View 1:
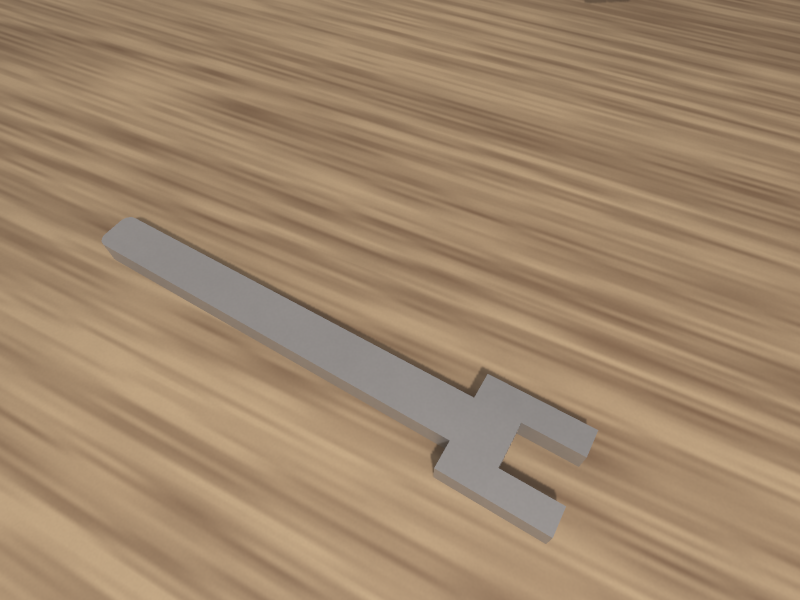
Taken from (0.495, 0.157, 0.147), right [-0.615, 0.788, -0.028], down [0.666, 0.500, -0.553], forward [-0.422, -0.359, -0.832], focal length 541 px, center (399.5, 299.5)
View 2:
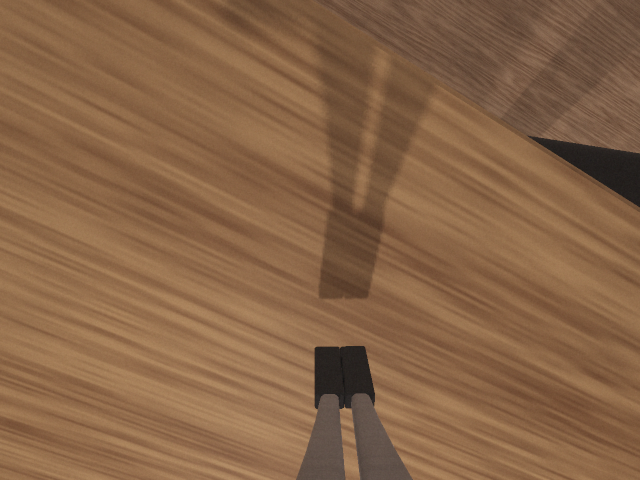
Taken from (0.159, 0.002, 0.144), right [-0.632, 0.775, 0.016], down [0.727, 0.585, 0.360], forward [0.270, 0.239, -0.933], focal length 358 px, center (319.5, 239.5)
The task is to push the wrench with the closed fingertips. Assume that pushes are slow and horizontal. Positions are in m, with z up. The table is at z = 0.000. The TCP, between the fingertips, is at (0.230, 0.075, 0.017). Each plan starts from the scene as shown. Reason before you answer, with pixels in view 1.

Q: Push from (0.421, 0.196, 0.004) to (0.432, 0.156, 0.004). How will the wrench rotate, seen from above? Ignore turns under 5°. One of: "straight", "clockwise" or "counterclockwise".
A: Center of mass: (330, 352)
Path: (723, 497) to (556, 436)
The line of the push goes through the center of mass.
That leaves almost no lever to turn it.
Answer: straight

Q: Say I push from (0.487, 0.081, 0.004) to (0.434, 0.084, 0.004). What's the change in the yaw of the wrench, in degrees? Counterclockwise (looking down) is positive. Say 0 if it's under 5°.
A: Center of mass: (330, 352)
Path: (217, 430) to (351, 305)
Looking along the push, its line passes 0.007 m left of the center of mass.
Pushing on the left turns it clockwise.
Answer: -16

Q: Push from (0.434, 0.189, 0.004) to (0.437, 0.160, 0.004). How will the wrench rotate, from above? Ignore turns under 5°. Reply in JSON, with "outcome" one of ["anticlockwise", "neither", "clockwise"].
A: Center of mass: (330, 352)
Path: (671, 520) to (559, 460)
Looking along the push, its line passes 0.005 m right of the center of mass.
The fingertip meets that side 34° from head-on, so it slides along it, and the force ends up near the center of mass.
Answer: {"outcome": "neither"}

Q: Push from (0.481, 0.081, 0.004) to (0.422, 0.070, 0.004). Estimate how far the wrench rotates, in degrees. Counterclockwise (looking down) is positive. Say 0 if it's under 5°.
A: Center of mass: (330, 352)
Path: (230, 413) to (342, 261)
Looking along the push, its line passes 0.015 m left of the center of mass.
Pushing on the left turns it clockwise.
Answer: -30

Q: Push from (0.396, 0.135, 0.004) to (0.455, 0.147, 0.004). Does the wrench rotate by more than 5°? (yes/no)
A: Center of mass: (330, 352)
Path: (551, 307) to (481, 487)
Looking along the push, its line passes 0.055 m left of the center of mass.
Pushing on the left turns it clockwise.
Answer: yes

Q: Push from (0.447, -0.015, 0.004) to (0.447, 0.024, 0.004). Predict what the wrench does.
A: Center of mass: (330, 352)
Path: (125, 195) to (194, 243)
Looking along the push, its line passes 0.004 m left of the center of mass.
That leaves almost no lever to turn it.
Answer: It slides along with almost no turn.
